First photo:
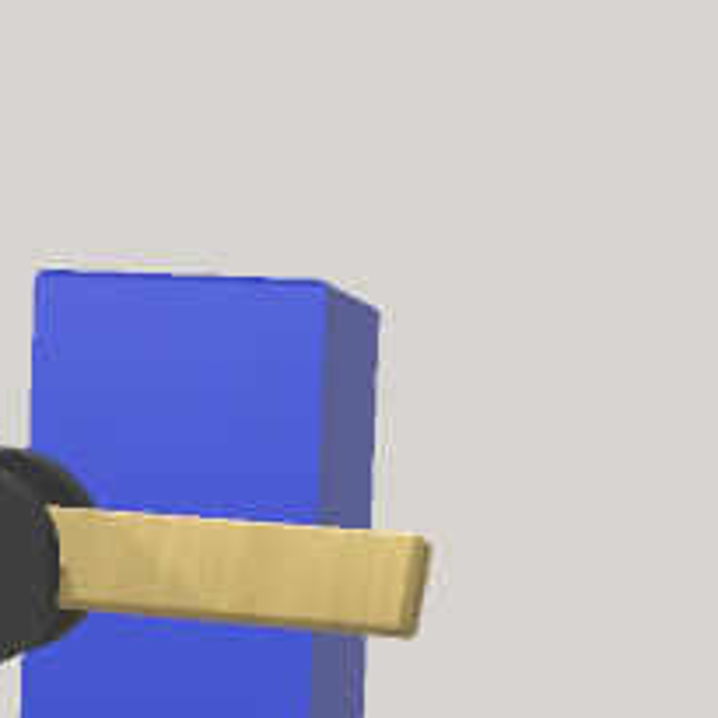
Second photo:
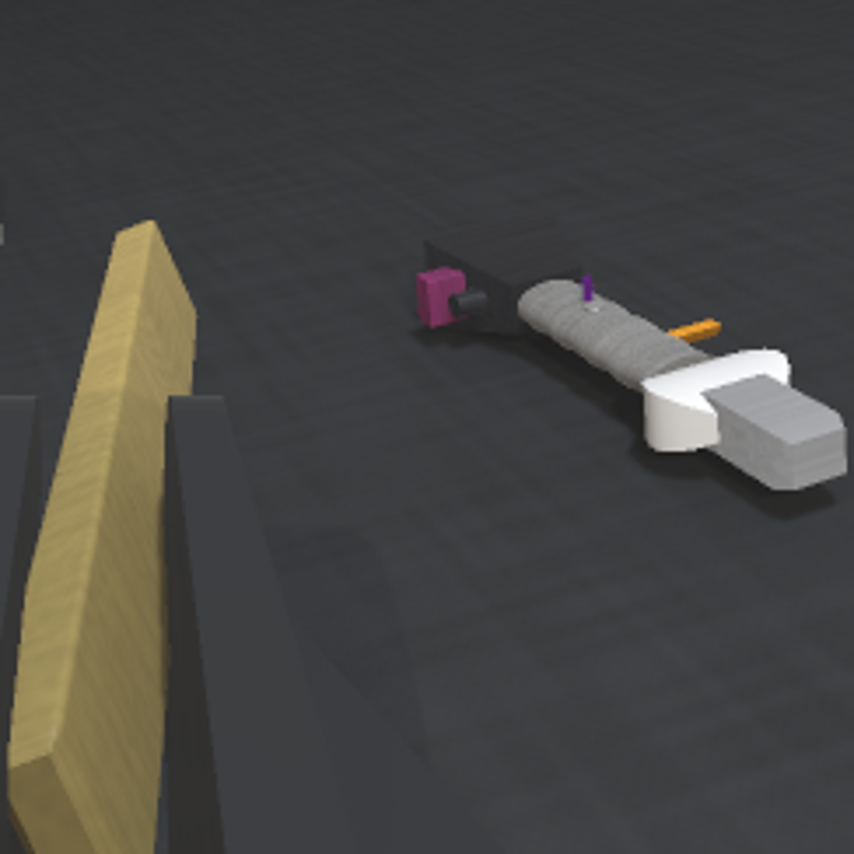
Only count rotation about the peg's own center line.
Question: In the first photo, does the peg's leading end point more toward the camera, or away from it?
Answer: toward
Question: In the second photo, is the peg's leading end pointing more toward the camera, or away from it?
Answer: away
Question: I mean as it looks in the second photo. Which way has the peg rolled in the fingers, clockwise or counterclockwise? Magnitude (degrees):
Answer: 25° counterclockwise
